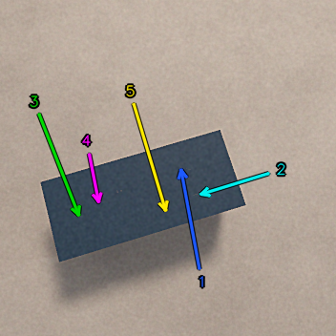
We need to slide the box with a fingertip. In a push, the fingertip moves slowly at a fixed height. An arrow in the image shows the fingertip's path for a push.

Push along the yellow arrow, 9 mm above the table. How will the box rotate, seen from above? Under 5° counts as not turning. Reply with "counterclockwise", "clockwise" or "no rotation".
clockwise
